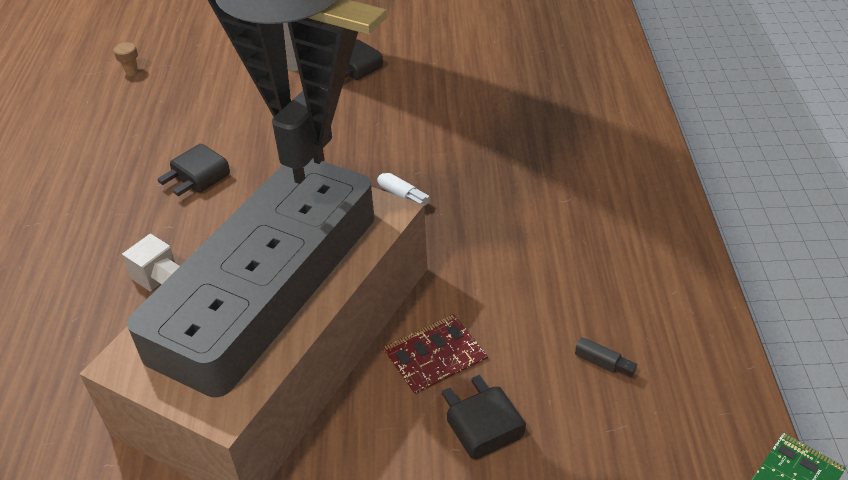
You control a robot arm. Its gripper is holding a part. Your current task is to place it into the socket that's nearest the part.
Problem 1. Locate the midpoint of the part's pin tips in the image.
(309, 171)
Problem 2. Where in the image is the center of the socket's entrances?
(314, 199)
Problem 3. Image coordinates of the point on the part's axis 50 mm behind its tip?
(299, 107)
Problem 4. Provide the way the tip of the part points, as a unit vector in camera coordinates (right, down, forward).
[0.04, 0.71, 0.70]
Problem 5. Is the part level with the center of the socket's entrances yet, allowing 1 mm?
no
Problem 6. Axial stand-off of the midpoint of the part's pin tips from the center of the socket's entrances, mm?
24 mm
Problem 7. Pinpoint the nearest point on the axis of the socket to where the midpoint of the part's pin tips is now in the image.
(310, 170)
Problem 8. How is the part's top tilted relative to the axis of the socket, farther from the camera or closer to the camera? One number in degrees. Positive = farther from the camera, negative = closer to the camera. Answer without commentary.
0
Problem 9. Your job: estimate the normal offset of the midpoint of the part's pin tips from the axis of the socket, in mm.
0 mm
